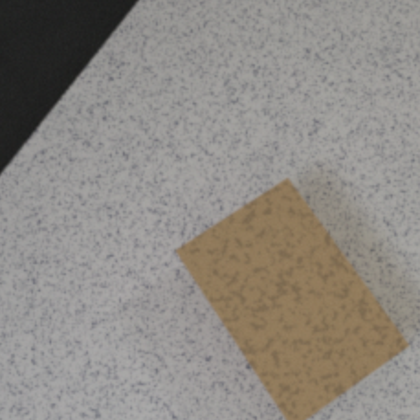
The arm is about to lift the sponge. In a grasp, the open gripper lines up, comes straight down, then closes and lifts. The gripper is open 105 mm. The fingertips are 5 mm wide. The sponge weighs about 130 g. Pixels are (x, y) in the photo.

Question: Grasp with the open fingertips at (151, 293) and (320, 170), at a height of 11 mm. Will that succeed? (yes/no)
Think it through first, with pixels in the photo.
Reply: Way in: clear.
The fingers overlap it by 16 mm from their tips.
Width at the pads: 62 mm
Once gripped, the pads press on it head-on.
Weight: about 130 g
Center of mass: (291, 301), 48 mm horizontally from the middle of where it's gripped
The pads can hold that.
Answer: yes
